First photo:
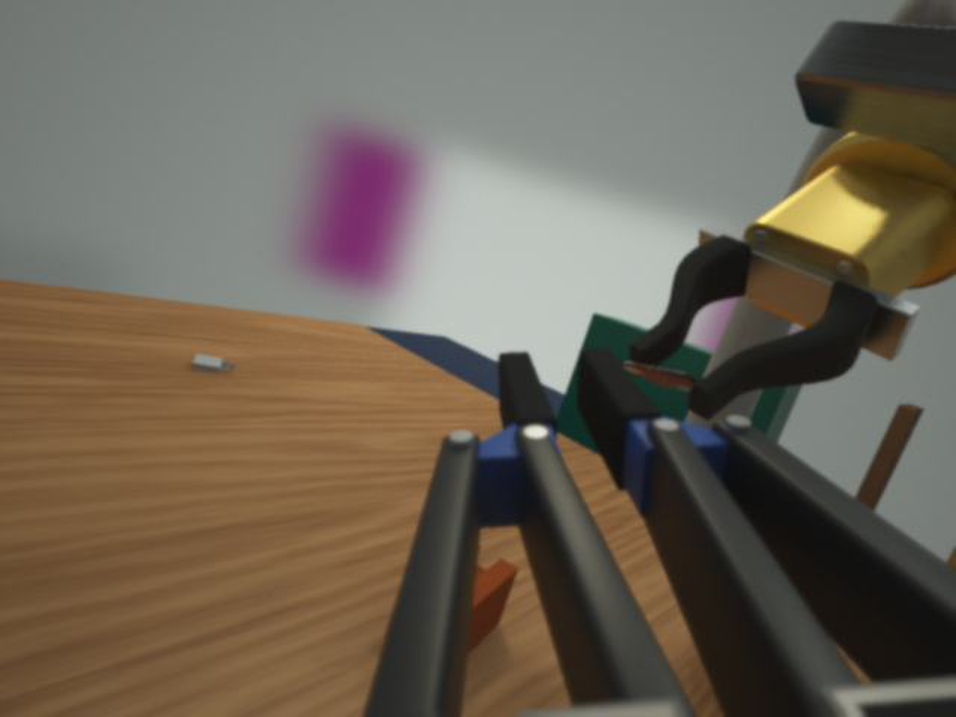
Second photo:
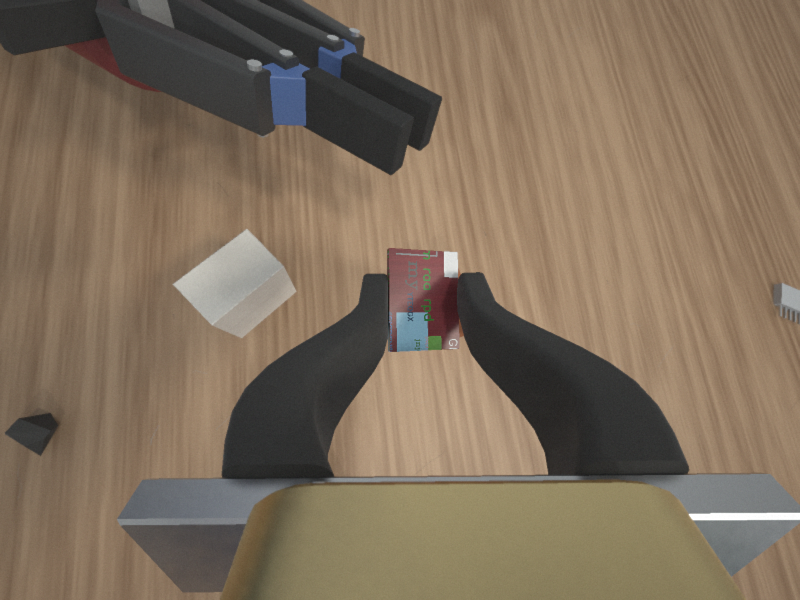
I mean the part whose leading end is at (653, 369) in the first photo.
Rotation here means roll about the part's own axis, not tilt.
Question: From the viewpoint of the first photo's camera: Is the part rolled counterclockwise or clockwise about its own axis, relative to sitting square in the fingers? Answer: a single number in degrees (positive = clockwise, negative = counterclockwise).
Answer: -20
